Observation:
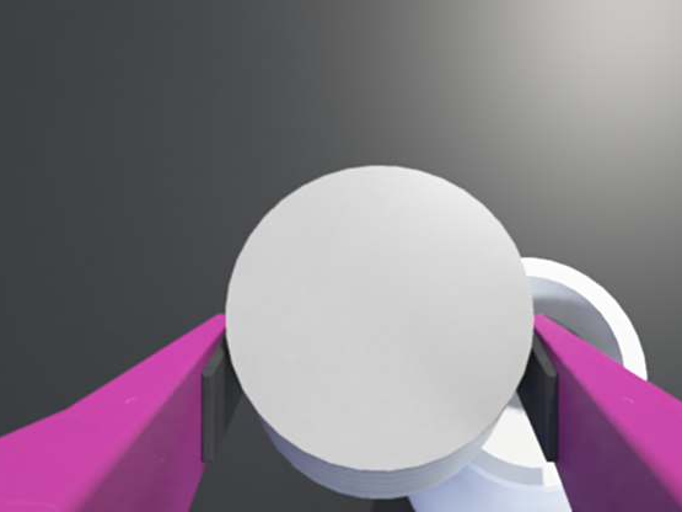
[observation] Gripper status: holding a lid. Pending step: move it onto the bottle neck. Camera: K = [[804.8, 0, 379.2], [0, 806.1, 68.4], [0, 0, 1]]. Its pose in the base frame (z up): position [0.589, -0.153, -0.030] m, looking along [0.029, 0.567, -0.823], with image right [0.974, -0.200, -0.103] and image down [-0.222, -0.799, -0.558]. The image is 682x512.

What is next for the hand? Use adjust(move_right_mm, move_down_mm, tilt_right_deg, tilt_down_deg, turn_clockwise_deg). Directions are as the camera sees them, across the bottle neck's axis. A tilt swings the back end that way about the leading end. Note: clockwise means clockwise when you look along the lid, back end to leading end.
adjust(21.6, 1.4, -6, 1, 0)

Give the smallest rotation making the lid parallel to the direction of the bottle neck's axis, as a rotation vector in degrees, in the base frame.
[0, -6, 0]

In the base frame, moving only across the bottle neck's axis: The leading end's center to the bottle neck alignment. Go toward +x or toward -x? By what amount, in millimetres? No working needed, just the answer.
+x, 20.9 mm

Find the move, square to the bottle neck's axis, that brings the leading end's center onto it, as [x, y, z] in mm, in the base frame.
[20.9, -5.7, 0.0]

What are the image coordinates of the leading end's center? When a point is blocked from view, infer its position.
x=379, y=352

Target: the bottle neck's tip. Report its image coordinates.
x=530, y=364

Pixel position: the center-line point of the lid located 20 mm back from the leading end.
x=379, y=305

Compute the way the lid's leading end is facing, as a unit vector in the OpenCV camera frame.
[0.00, 0.58, 0.81]

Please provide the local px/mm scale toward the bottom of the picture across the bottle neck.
7.2

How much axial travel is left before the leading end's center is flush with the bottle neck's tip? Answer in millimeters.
Can't tell exactly when looking along the axis: about 0 to 7 mm. A look from the side would help.

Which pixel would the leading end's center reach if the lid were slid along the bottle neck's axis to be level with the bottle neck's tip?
x=382, y=358

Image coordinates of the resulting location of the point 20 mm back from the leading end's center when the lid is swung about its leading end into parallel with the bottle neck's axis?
x=363, y=309
